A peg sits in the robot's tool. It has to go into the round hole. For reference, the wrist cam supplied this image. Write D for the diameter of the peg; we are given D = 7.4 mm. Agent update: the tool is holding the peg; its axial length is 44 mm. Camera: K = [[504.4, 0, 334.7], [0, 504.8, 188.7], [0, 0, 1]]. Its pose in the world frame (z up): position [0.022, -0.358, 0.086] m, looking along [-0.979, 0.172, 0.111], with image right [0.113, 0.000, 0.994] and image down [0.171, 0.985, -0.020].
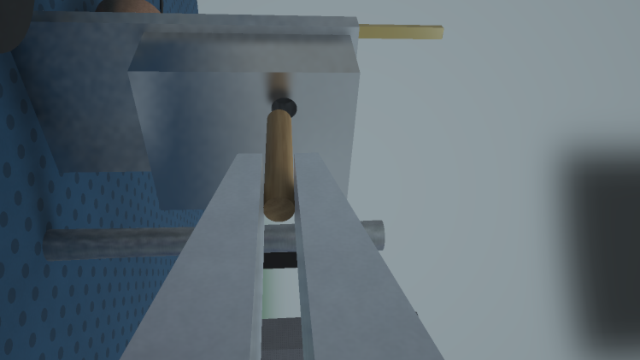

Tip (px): (279, 120)
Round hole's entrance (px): (284, 108)
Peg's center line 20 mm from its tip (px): (279, 155)
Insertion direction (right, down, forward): [-0.10, -0.67, 0.74]
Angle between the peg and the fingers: 9°
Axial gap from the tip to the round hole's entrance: 7 mm
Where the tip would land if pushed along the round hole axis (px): (278, 108)
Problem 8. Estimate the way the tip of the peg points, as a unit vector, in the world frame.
[-0.90, -0.44, 0.01]
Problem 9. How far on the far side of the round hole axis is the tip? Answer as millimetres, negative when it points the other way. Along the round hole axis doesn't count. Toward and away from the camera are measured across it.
0
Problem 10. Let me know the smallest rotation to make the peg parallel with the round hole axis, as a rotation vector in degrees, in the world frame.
[0, -1, 6]
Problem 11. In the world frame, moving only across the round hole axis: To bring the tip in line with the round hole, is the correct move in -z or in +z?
+z
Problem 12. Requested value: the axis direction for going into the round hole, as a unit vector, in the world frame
[-0.84, -0.53, 0.00]
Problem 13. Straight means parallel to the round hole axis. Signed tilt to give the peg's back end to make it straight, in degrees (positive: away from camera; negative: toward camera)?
+7°
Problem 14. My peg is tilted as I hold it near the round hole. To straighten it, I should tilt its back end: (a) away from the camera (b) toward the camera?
a
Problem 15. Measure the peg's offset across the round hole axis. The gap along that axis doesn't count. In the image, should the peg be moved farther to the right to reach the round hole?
Yes
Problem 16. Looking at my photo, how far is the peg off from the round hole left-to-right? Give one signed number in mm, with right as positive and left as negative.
-2 mm
